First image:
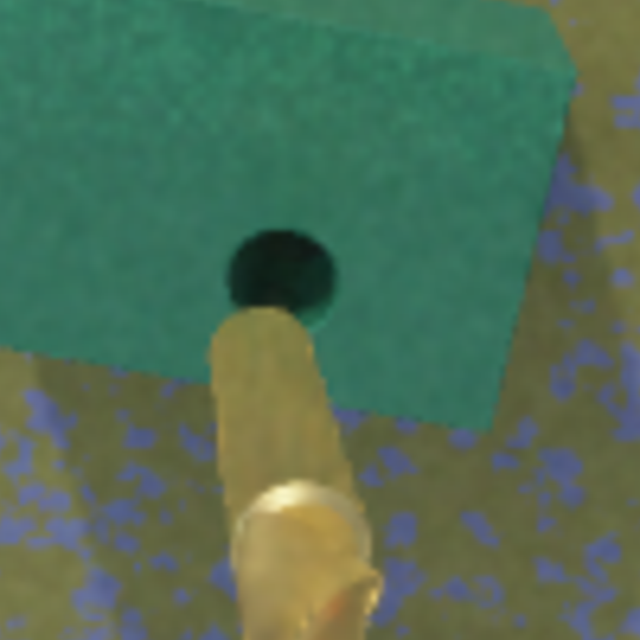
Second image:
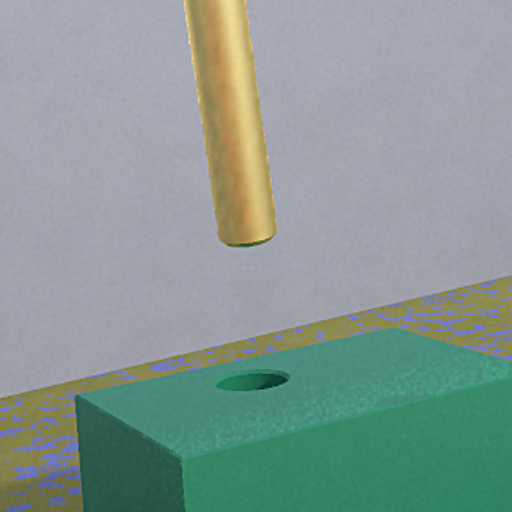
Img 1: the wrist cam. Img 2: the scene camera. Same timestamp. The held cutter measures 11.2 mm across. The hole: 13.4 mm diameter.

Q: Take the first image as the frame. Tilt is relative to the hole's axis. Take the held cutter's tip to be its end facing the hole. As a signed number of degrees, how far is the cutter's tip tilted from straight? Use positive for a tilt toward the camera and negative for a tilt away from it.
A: -5.1°

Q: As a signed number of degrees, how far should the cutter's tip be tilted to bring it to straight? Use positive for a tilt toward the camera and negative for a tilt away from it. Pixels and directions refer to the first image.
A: +5.1°

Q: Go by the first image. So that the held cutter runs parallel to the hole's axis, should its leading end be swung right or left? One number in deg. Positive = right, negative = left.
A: 6.7

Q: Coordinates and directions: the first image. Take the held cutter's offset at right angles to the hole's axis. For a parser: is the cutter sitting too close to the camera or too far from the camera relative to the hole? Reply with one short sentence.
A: It is too close to the camera.

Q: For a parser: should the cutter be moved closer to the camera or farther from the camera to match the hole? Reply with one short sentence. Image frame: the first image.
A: It should be moved farther from the camera.
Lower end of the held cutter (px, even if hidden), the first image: [260, 354]
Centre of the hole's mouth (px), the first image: [282, 284]
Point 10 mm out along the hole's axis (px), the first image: [277, 312]
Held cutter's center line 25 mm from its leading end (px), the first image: [277, 435]
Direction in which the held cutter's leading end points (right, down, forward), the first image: [-0.13, -0.40, 0.91]
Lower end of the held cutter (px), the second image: [248, 239]
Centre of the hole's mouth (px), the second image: [251, 379]
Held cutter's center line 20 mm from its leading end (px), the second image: [233, 136]
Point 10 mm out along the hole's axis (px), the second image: [247, 326]
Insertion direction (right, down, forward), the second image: [0.08, 1.00, 0.02]
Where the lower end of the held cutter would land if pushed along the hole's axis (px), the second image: [259, 379]
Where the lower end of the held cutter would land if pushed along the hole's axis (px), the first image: [274, 274]

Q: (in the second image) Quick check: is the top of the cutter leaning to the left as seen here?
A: Yes.

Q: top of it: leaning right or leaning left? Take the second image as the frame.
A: left

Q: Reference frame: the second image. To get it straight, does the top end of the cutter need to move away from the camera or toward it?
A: Away
